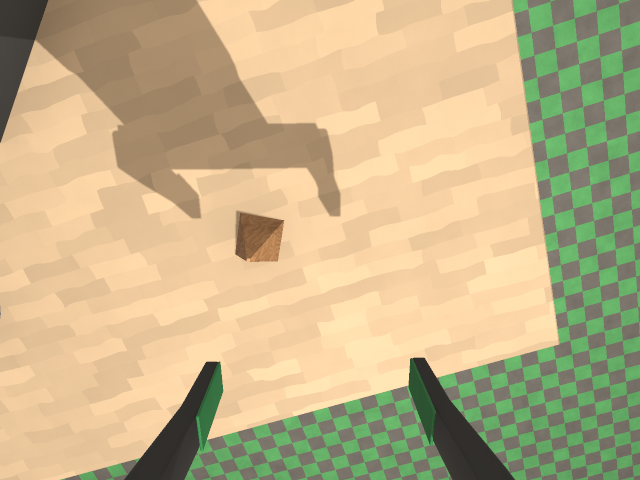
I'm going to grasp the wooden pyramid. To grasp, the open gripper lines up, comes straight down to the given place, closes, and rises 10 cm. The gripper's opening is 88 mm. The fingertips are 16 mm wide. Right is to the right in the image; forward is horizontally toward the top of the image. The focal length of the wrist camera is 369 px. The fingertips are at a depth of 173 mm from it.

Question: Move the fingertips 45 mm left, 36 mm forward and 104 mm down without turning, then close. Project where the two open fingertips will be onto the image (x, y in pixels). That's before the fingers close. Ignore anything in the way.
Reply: [189, 239] and [313, 237]

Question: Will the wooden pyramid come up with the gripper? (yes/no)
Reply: yes

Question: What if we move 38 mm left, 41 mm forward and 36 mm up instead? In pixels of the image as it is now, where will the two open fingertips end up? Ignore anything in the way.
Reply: [77, 344] and [334, 339]

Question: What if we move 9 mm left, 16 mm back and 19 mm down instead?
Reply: [215, 378] and [380, 375]

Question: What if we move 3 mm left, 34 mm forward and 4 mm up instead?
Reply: [207, 315] and [410, 311]

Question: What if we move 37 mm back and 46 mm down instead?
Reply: [244, 378] and [386, 375]
